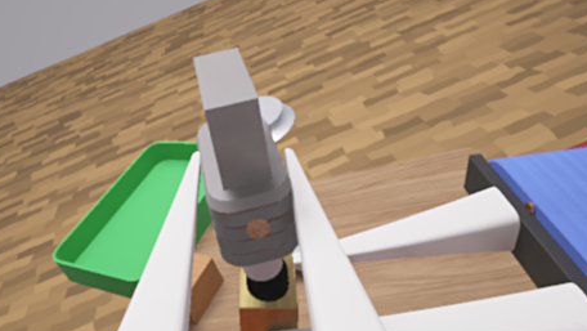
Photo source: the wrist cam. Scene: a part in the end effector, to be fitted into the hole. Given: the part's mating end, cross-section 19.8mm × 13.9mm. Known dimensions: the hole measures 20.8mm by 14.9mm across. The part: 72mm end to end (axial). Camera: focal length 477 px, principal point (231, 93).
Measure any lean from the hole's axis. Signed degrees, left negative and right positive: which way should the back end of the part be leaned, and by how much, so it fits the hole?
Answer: +8°
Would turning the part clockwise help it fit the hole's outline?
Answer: Yes.
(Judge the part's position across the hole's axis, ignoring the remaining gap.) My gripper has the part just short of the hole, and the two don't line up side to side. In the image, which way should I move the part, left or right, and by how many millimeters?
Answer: Right, 2.2 mm
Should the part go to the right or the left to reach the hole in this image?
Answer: The right
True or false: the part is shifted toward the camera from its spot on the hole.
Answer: False
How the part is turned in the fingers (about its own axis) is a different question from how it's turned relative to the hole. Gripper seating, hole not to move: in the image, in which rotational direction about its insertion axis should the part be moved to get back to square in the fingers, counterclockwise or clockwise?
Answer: Clockwise
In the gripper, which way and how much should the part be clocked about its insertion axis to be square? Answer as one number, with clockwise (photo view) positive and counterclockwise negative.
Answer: 9°
